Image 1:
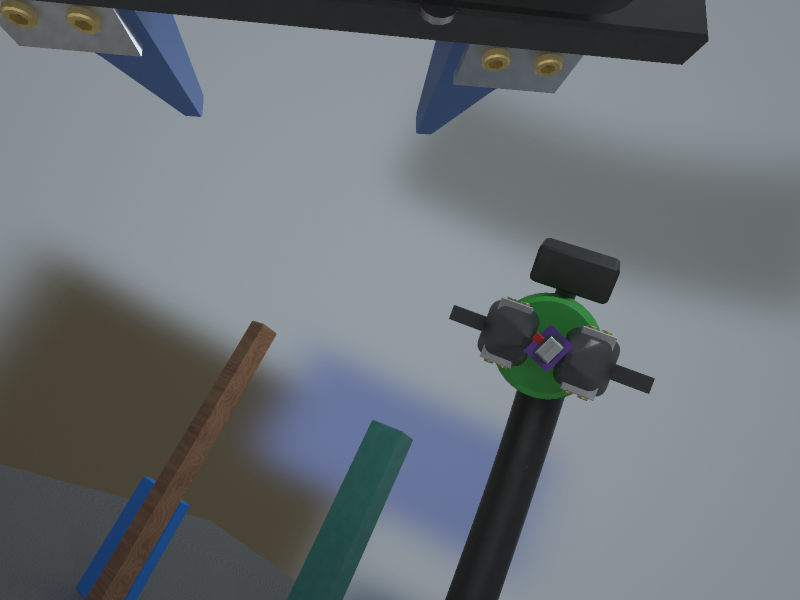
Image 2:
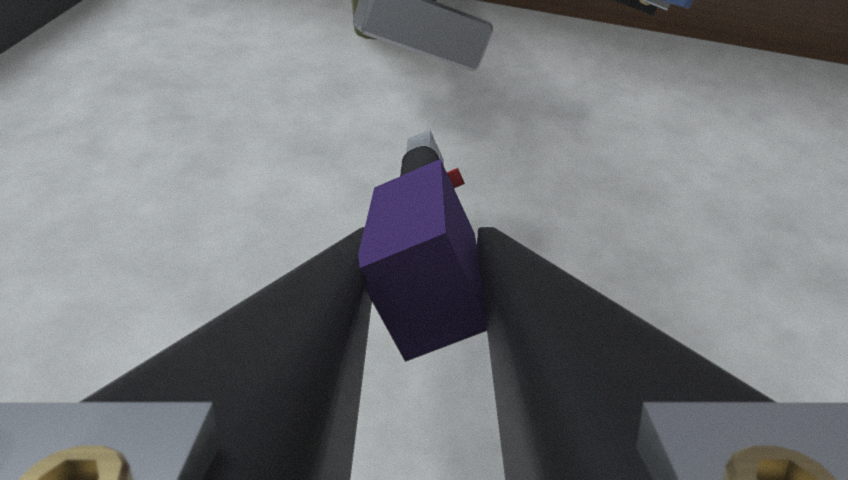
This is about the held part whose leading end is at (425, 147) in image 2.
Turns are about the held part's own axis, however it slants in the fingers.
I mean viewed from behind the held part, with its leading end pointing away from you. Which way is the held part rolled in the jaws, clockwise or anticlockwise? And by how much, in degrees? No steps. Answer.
24 degrees anticlockwise
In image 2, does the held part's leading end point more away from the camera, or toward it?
Away
